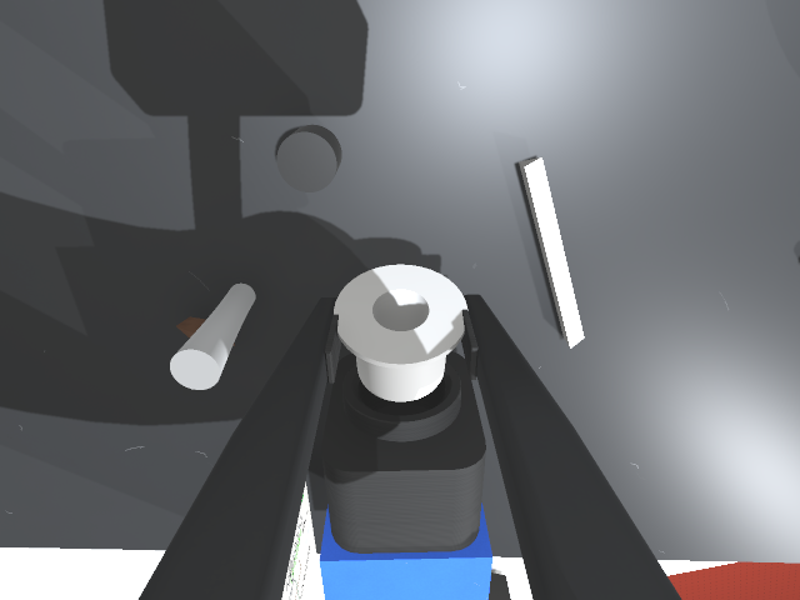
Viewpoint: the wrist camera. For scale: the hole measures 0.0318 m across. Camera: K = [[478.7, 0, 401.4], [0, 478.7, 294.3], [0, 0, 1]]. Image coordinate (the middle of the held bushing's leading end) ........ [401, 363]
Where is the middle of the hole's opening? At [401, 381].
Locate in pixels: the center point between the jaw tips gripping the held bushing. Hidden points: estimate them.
[400, 307]
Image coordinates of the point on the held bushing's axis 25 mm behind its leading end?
[400, 313]
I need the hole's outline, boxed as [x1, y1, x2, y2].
[357, 357, 446, 411]
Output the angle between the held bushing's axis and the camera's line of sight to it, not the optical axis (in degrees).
36.0°
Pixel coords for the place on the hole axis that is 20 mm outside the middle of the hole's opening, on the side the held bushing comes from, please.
[400, 334]
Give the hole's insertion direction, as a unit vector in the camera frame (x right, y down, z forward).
[0.02, 0.89, 0.45]
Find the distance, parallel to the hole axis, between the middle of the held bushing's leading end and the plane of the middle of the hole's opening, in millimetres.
13 mm
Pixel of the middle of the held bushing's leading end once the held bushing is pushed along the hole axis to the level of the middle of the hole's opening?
[401, 395]
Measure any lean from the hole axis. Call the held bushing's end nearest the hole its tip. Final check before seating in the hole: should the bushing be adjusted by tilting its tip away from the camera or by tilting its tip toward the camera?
It should be adjusted by tilting its tip 18.9° toward the camera.
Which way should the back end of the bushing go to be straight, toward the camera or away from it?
Away from the camera, by 18.9°.
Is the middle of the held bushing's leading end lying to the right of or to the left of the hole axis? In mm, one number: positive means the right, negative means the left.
0
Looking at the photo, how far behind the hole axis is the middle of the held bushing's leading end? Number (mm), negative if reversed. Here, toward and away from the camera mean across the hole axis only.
-8
